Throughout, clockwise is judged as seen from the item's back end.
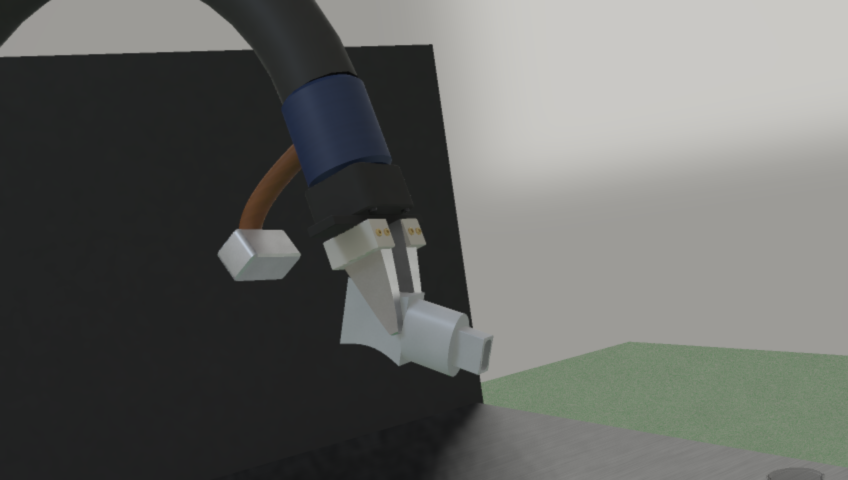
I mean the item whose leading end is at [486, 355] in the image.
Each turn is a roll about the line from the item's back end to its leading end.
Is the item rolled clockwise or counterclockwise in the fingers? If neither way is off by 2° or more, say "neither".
clockwise
